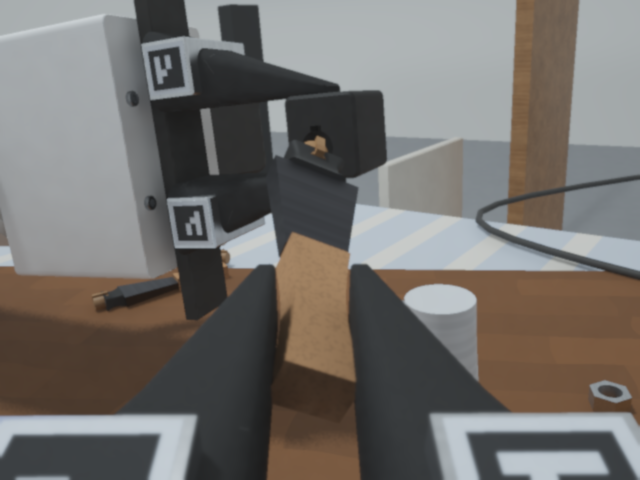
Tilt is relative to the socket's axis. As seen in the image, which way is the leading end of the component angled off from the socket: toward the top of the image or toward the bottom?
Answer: top
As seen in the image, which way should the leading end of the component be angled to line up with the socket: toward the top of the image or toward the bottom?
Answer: bottom
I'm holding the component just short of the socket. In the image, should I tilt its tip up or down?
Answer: Down
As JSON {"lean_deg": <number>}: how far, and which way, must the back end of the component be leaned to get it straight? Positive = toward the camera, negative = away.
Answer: {"lean_deg": -18}
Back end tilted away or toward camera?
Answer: toward
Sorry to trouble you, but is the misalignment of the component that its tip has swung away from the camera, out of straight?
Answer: Yes
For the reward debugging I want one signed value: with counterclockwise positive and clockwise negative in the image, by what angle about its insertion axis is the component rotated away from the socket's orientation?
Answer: -32°
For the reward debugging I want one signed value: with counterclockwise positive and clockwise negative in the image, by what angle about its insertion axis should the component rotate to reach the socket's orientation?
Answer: 32°
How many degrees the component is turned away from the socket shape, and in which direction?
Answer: 32° clockwise
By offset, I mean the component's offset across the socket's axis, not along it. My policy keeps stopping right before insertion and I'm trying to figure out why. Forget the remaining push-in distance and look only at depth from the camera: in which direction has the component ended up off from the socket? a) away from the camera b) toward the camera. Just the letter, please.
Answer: b
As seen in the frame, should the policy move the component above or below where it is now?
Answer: Above
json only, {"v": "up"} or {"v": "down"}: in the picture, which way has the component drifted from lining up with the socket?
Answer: {"v": "down"}
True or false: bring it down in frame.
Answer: False
